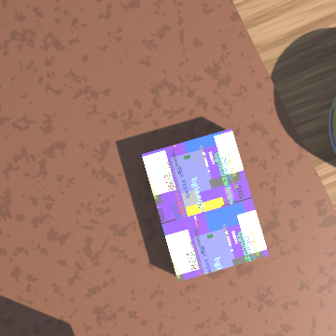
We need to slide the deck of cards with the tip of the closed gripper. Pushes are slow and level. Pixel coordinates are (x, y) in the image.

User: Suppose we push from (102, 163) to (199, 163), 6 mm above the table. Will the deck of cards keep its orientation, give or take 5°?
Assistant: No.
